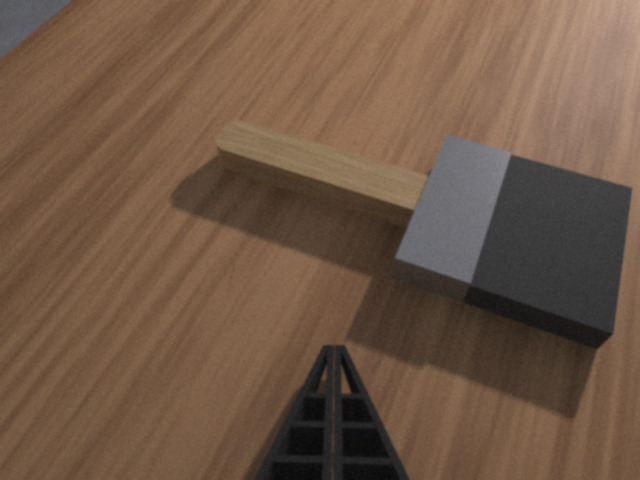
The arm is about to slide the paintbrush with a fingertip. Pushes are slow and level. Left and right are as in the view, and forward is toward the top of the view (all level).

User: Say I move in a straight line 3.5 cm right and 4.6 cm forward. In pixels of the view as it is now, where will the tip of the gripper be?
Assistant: (428, 232)

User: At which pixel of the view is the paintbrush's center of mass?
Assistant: (447, 210)

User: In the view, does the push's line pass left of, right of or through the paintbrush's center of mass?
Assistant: Through it

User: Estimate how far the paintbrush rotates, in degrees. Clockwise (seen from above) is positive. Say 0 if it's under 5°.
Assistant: 0
